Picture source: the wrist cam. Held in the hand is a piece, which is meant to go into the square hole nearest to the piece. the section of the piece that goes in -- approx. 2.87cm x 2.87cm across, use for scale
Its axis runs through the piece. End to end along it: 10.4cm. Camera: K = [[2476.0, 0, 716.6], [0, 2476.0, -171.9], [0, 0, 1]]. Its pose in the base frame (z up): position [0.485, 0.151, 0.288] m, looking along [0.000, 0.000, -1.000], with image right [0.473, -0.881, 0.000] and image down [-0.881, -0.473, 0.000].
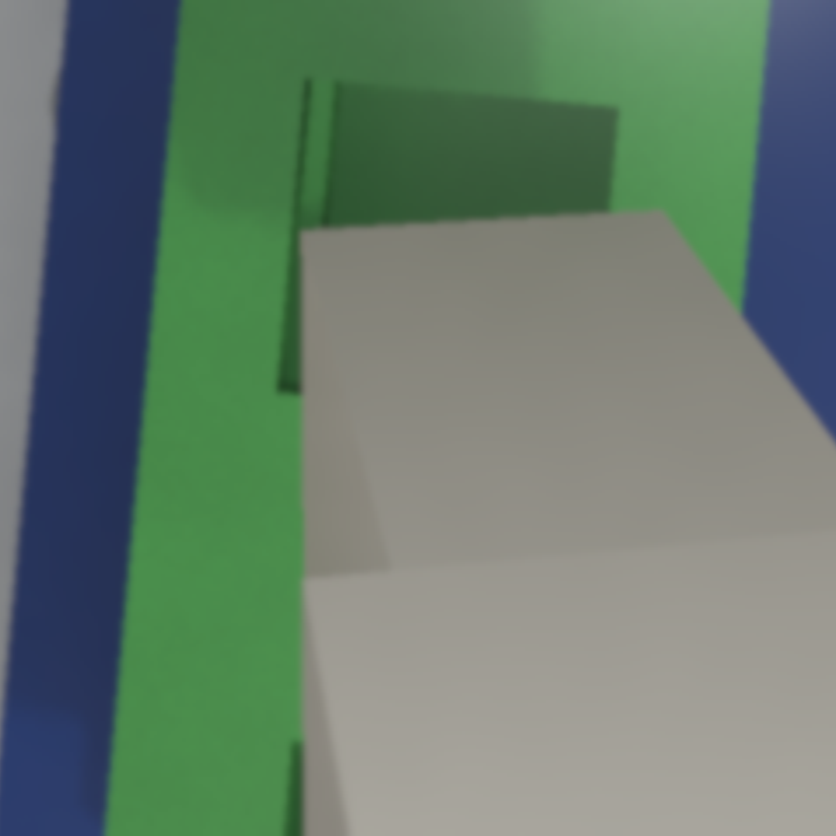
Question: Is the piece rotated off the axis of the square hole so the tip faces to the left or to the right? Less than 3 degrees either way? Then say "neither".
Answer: Left
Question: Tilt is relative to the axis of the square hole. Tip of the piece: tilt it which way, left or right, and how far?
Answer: 14° to the right
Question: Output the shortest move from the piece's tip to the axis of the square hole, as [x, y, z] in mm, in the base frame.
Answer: [2.8, 8.1, 0.0]
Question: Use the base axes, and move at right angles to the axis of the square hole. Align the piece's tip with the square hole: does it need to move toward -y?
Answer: No
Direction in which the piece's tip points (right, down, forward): [-0.24, -0.15, 0.96]
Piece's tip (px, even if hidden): (482, 388)
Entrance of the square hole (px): (447, 249)
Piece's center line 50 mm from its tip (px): (606, 689)
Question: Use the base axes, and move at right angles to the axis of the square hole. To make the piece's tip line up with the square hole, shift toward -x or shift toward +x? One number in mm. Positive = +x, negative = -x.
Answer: 2.8
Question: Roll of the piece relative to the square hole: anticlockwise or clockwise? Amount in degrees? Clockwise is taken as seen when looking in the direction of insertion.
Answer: Anticlockwise, 5 degrees
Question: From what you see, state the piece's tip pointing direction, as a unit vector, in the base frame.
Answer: [0.02, 0.28, -0.96]
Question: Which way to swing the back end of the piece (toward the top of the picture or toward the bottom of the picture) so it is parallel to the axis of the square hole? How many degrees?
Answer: Up, 9 degrees
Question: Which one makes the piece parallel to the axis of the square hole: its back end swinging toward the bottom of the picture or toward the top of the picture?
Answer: Up
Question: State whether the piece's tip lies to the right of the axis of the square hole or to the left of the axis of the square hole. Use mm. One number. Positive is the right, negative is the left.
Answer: 5.8
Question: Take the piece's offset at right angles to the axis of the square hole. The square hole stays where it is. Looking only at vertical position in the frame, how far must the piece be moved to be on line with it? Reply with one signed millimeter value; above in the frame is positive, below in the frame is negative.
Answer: +6.3 mm
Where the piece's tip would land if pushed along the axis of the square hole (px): (511, 318)
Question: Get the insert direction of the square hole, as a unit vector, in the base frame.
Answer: [0.00, 0.00, -1.00]
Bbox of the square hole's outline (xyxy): [275, 78, 619, 421]
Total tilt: 17 degrees
